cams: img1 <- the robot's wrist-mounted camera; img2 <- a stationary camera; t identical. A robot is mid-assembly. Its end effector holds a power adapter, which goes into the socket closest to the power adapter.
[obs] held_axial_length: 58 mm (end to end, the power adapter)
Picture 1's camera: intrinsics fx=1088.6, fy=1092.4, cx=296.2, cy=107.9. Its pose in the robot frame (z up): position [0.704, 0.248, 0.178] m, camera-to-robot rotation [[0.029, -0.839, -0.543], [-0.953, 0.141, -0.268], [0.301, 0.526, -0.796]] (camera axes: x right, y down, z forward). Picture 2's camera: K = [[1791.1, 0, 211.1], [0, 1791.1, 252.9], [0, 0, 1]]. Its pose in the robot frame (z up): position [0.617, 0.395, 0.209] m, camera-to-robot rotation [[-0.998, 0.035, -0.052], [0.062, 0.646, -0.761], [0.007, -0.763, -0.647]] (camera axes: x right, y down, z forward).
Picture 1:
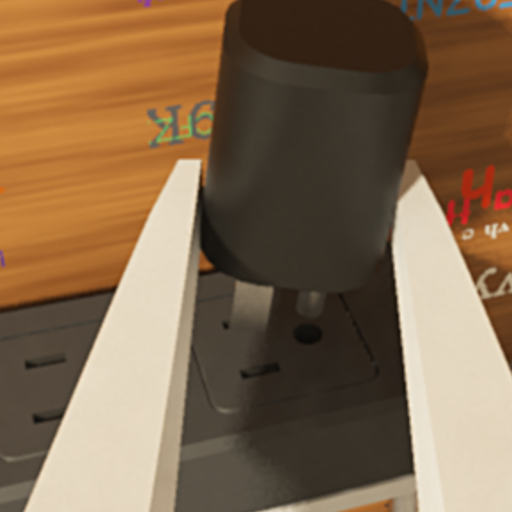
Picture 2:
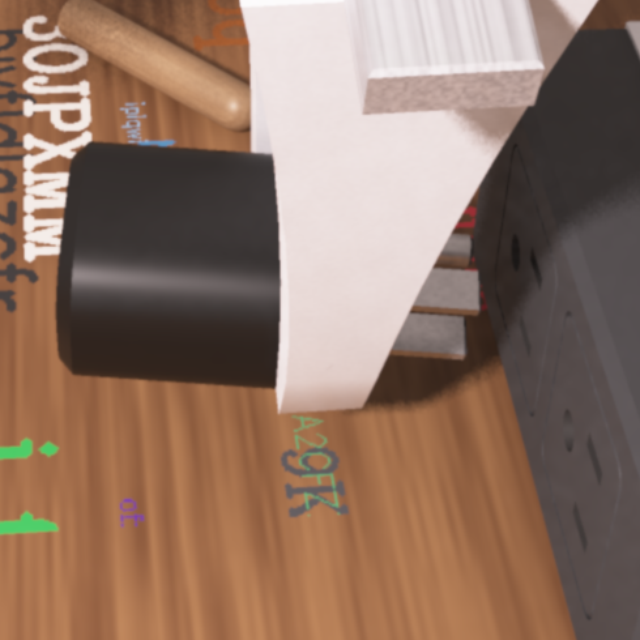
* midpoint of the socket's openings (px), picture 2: (523, 279)
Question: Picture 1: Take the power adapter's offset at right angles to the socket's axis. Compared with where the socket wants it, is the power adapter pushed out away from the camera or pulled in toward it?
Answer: Pushed out
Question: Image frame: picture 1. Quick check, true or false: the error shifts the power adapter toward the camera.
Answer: False
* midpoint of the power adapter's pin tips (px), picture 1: (276, 306)
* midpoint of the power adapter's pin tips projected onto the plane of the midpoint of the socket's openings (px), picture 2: (522, 283)
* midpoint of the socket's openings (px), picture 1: (277, 340)
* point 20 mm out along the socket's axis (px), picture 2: (385, 284)
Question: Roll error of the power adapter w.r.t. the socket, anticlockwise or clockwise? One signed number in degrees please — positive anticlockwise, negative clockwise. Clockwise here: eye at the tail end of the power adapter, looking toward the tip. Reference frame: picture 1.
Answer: -18
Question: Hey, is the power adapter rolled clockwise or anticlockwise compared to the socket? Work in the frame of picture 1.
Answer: clockwise
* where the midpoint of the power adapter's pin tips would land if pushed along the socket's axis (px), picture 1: (276, 336)
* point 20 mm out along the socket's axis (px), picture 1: (279, 256)
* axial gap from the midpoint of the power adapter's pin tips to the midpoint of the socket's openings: 0.73 cm
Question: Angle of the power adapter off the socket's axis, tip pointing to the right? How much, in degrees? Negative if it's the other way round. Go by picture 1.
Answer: -7
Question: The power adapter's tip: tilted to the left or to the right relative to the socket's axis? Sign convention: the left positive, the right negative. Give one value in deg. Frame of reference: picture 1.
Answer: 7
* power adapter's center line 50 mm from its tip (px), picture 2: (125, 261)
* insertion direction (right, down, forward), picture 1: [-0.03, 0.84, 0.54]
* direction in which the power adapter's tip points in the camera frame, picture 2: [1.00, 0.07, 0.00]
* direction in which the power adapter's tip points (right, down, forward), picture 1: [-0.14, 0.82, 0.55]
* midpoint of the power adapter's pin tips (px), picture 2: (472, 285)
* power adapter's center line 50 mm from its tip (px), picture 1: (319, 73)
